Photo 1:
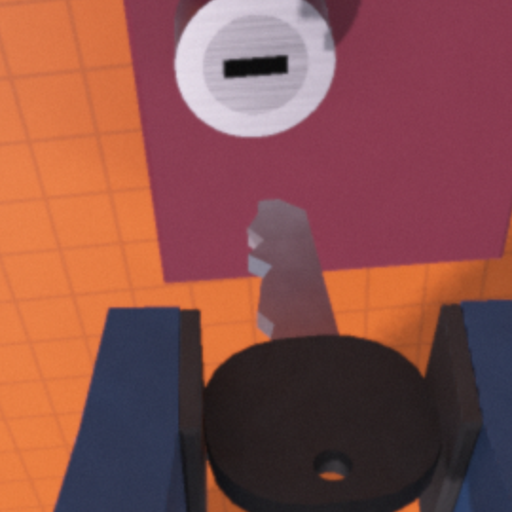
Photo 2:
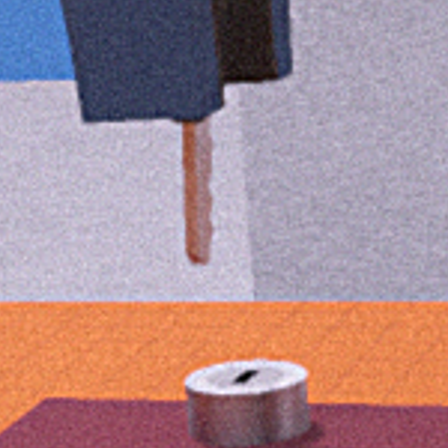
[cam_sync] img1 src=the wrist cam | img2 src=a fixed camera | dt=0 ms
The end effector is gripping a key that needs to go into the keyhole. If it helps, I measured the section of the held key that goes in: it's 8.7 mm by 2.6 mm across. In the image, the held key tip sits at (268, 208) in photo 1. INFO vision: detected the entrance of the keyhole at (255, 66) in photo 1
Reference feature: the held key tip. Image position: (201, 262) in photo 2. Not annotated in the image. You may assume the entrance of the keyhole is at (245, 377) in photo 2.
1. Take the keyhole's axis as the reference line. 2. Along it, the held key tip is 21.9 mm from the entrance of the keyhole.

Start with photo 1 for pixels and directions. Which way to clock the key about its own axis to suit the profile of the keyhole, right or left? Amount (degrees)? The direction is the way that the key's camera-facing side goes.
left, 2°
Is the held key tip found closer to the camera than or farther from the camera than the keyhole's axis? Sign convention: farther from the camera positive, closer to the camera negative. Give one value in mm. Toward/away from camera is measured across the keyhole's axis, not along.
7
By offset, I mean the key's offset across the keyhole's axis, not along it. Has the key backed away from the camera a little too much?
Yes
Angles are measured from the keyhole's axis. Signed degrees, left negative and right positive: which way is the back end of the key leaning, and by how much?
+4°
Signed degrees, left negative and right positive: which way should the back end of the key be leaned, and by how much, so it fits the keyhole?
-4°
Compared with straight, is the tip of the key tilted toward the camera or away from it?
The tip is tilted 4° away from the camera.
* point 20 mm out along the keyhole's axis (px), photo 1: (265, 155)
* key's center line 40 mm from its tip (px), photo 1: (319, 426)
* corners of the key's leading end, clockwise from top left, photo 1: (258, 200), (278, 199), (278, 216), (258, 217)
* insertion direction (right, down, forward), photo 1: [-0.05, -0.82, 0.58]
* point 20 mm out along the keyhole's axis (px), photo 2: (237, 272)
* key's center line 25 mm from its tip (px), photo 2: (197, 131)
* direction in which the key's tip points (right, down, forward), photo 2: [0.08, 0.92, 0.38]
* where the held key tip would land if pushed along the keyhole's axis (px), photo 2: (209, 376)
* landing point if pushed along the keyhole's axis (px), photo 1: (257, 110)
